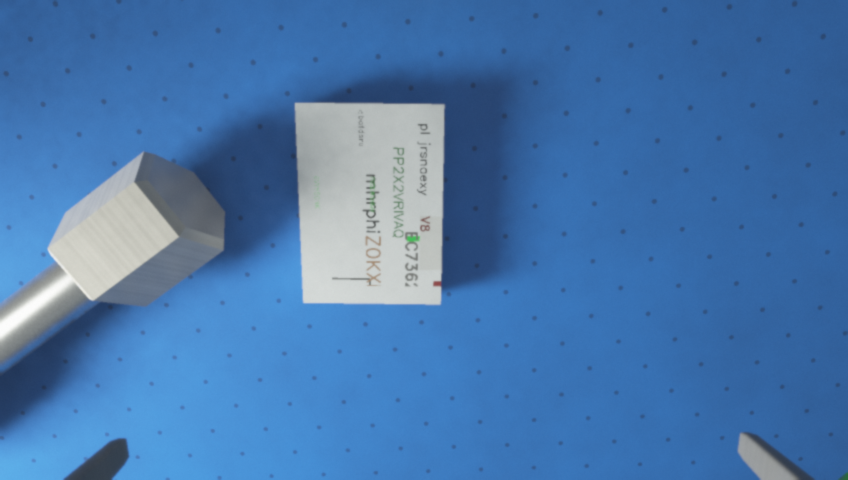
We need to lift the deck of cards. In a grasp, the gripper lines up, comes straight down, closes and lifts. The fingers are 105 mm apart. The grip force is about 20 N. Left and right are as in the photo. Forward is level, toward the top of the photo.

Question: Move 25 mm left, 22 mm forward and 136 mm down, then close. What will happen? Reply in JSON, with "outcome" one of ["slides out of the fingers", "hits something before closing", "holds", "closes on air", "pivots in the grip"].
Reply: {"outcome": "holds"}

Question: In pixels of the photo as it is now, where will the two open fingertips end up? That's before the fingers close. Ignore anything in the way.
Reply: [248, 207] and [493, 204]

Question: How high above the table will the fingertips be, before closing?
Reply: 12 mm

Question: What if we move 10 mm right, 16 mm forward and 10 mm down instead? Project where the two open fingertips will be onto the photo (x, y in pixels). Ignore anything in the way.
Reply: [202, 340] and [770, 333]
